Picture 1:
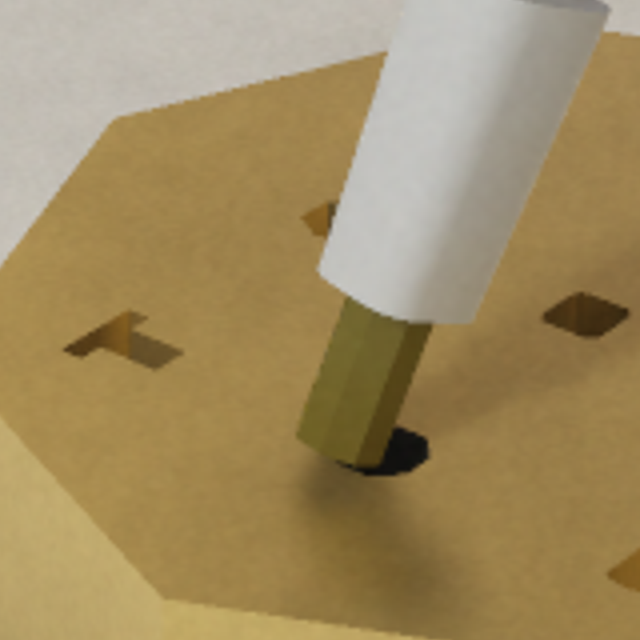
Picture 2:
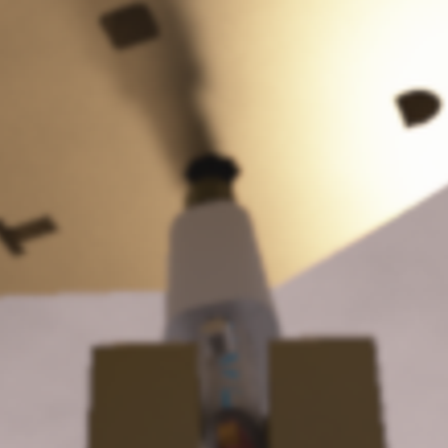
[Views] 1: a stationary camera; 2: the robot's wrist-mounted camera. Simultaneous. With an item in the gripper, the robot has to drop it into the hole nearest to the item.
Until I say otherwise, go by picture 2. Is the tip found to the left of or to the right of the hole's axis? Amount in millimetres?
Left, 0.6 mm
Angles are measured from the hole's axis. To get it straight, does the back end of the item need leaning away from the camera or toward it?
Away from the camera
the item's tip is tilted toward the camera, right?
no
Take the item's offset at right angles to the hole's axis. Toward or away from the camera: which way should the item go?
Toward the camera
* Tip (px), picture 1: (337, 446)
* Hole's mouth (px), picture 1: (383, 450)
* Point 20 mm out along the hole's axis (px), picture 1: (384, 215)
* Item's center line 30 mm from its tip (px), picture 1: (479, 76)
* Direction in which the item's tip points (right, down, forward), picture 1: [-0.36, 0.92, 0.12]
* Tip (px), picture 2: (210, 202)
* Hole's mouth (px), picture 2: (212, 172)
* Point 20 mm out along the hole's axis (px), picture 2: (224, 304)
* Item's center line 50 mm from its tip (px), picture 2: (234, 426)
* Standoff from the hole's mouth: 1.4 mm
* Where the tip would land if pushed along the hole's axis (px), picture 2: (209, 193)
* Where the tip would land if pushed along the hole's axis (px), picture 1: (337, 463)
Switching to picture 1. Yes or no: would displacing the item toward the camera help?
No
